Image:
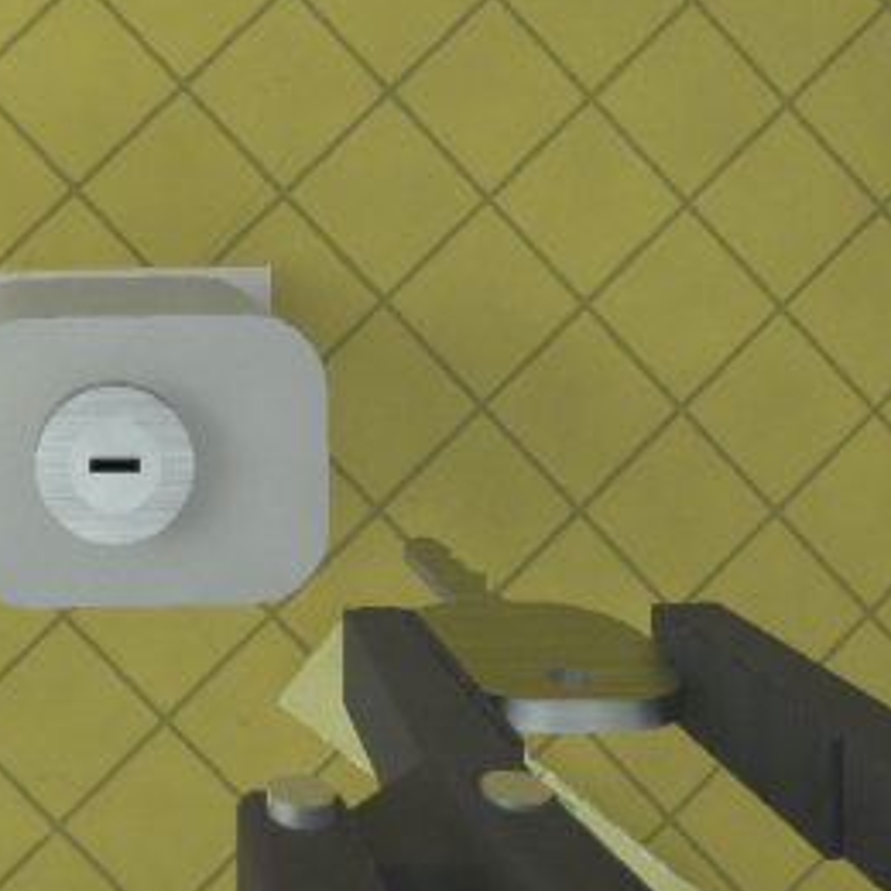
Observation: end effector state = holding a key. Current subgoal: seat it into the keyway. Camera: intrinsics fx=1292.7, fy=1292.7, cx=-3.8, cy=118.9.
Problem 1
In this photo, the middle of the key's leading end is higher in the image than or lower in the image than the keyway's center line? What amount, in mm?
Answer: lower, 7 mm
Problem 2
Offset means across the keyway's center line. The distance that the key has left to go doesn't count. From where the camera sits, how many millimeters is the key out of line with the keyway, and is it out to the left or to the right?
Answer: 38 mm, to the right
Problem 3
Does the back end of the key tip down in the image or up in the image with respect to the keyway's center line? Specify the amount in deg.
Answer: 0.0°
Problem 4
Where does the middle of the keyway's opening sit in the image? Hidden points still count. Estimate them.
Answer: [114, 465]
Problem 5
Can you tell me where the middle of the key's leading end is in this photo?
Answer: [422, 544]
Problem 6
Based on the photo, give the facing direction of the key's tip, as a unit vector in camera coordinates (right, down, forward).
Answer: [0.00, -0.01, 1.00]
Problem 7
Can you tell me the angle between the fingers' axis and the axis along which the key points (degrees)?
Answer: 0.1°
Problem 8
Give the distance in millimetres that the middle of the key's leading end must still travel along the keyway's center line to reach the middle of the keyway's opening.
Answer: 11 mm
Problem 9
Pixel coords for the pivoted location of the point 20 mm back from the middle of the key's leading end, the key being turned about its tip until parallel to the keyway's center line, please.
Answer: [480, 603]
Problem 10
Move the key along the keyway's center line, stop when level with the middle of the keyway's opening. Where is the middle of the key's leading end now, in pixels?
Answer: [395, 517]
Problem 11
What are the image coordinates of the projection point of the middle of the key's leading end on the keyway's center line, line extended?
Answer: [122, 488]
